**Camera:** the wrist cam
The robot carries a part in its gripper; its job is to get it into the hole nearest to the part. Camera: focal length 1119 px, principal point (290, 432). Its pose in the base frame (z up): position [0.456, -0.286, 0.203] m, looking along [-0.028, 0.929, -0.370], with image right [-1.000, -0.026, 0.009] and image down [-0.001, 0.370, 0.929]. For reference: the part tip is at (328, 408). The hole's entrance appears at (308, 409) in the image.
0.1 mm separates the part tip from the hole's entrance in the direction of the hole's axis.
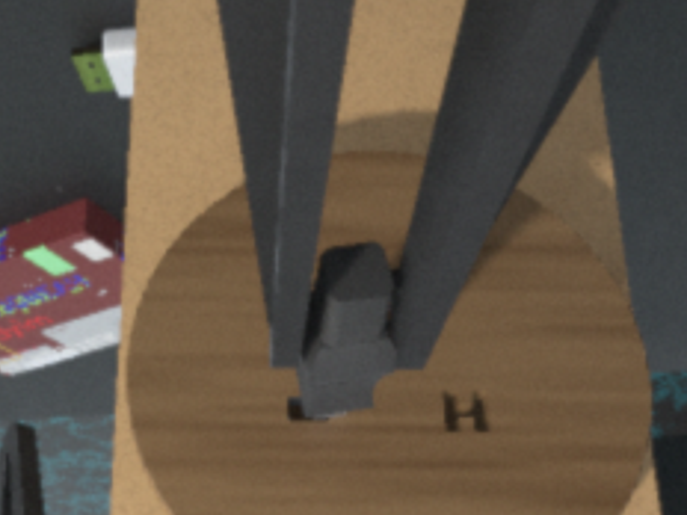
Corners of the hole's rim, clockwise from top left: (287, 397), (328, 397), (329, 421), (288, 420)
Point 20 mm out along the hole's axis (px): (317, 358)
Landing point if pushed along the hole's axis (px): (328, 408)
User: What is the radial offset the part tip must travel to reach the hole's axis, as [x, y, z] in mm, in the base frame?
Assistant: [3.4, -0.1, 0.1]
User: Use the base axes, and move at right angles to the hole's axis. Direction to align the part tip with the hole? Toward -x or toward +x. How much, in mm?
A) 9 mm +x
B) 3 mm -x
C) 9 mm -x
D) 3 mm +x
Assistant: D
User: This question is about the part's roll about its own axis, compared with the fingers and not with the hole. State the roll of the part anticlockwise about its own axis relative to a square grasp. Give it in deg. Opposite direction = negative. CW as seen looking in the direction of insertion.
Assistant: 10
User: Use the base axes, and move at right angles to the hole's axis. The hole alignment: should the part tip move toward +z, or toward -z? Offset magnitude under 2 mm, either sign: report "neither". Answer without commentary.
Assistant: neither
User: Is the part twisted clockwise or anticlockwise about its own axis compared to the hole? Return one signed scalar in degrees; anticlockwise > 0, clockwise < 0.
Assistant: 10
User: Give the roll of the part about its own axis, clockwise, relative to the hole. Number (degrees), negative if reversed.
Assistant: -10
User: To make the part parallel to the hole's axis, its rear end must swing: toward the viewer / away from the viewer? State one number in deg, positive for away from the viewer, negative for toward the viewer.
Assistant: 0
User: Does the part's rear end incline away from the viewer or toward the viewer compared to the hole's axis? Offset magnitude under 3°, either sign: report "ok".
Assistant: ok
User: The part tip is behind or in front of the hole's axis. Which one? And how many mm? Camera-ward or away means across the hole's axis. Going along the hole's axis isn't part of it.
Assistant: 1 mm behind
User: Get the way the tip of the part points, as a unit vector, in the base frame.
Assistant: [0.02, 1.00, 0.00]
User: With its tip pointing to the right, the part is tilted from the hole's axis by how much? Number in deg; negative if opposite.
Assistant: 0
